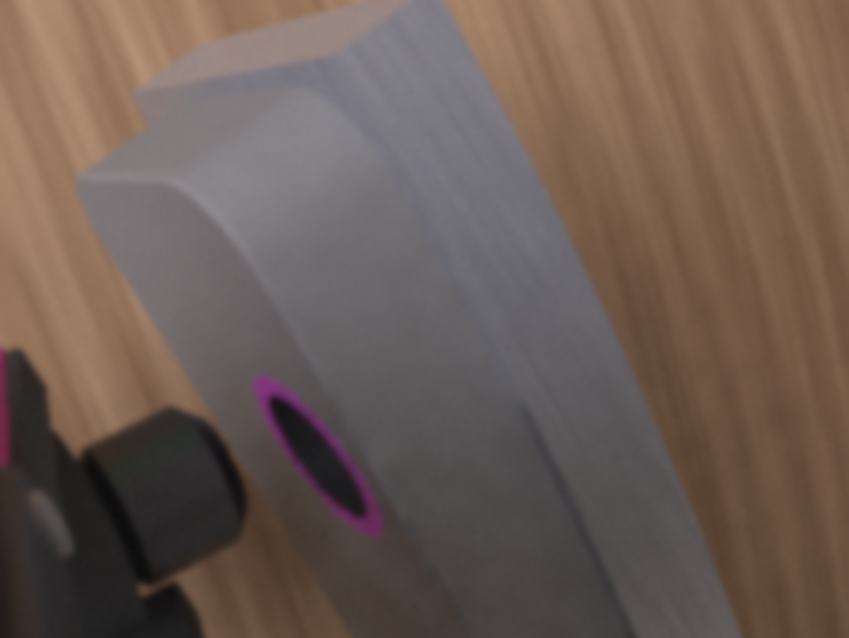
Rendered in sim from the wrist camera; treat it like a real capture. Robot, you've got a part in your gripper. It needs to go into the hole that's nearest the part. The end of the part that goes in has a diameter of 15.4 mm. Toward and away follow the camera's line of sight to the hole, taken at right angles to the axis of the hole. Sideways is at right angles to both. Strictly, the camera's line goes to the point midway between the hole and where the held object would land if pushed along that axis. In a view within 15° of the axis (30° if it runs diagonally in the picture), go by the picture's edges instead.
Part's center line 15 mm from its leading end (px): (85, 532)
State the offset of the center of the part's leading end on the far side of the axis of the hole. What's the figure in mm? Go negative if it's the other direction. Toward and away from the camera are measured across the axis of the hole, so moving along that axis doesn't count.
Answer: 0.1
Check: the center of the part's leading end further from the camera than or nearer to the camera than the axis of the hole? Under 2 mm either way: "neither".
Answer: neither
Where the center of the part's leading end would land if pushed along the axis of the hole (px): (285, 416)
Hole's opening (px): (317, 457)
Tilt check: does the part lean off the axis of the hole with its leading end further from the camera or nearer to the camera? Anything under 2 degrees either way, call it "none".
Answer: Further
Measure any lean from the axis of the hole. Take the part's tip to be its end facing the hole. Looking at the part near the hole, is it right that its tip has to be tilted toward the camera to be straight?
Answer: Yes
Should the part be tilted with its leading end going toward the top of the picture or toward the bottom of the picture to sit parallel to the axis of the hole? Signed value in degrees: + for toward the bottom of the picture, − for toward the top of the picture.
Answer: -10
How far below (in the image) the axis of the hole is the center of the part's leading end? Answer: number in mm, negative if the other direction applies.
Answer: -5.3
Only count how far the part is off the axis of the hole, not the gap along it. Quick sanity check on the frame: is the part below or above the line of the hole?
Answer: Above
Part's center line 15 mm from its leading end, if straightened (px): (98, 555)
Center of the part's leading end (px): (221, 464)
